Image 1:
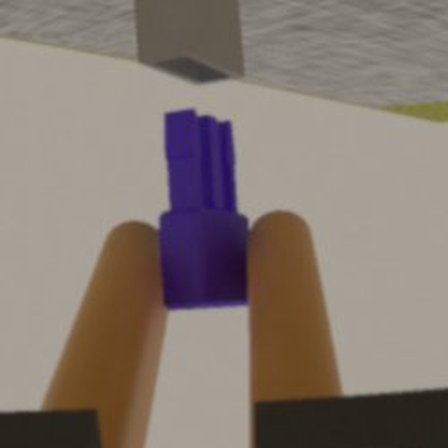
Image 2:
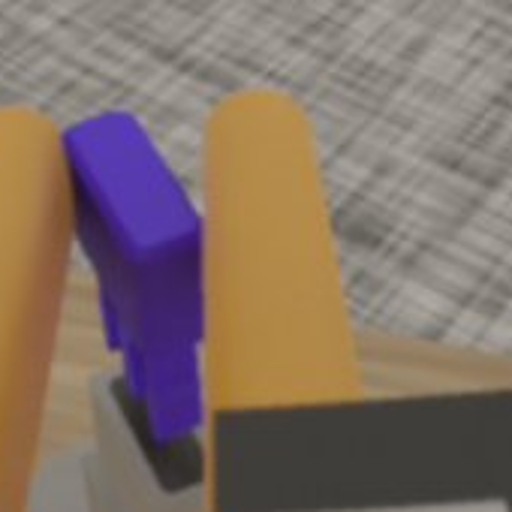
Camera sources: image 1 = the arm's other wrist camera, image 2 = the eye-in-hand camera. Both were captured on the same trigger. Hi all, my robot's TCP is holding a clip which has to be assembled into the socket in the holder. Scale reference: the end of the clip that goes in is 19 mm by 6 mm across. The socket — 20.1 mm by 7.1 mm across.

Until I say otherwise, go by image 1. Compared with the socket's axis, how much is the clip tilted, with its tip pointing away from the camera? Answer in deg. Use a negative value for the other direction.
0
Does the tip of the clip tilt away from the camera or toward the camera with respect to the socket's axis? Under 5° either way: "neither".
neither
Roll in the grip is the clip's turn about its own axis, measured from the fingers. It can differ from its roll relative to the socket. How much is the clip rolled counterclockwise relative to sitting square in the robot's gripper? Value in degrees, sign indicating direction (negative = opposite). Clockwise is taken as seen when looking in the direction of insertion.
23
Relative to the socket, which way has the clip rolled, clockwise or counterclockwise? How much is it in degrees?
0°
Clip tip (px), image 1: (198, 117)
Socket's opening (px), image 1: (193, 70)
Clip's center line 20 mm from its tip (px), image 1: (205, 224)
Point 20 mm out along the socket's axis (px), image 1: (200, 176)
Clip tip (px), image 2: (153, 383)
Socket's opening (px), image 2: (160, 427)
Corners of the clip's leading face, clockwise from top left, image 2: (104, 343), (148, 327), (203, 424), (157, 442)
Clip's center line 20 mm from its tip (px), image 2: (141, 272)
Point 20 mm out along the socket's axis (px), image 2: (150, 324)
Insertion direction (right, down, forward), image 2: [0.17, 0.76, 0.63]
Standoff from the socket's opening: 8.9 mm
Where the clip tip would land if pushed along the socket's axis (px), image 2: (157, 427)
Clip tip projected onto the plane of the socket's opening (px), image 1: (195, 70)
